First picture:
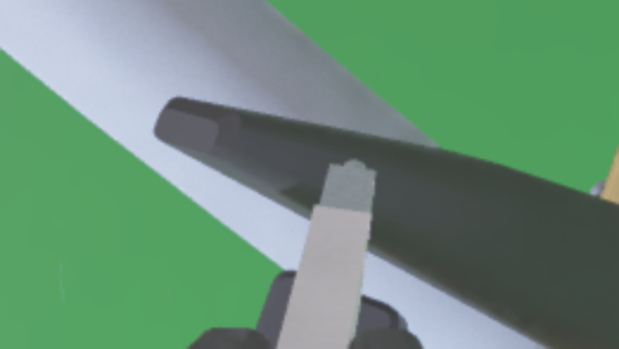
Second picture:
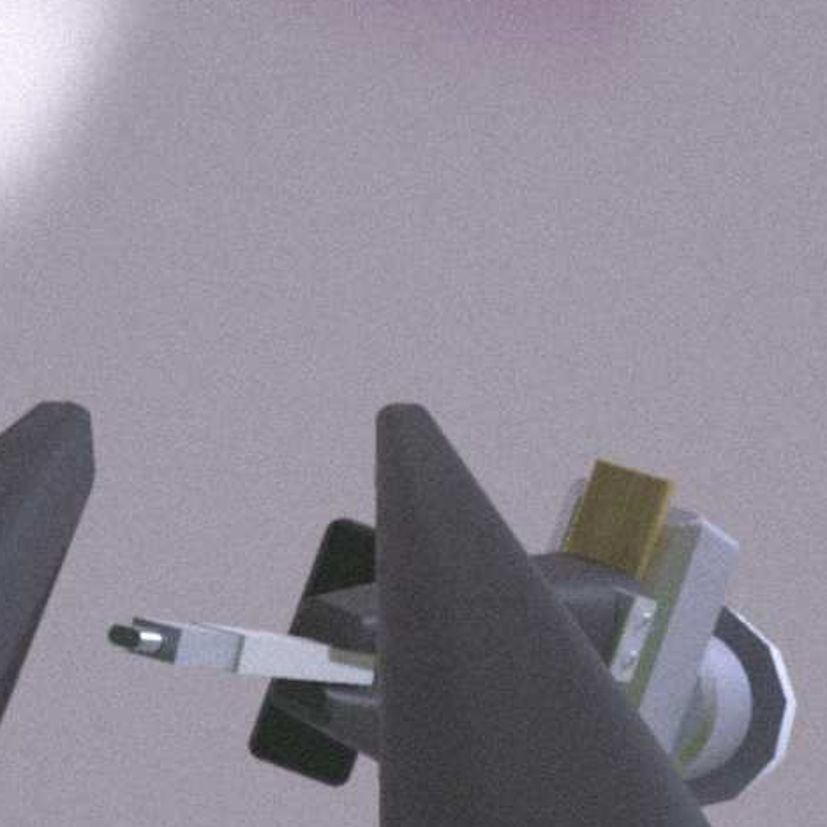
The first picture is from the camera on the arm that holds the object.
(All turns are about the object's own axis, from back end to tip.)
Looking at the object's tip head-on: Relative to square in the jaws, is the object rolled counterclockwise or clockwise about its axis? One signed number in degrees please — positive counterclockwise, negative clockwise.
8
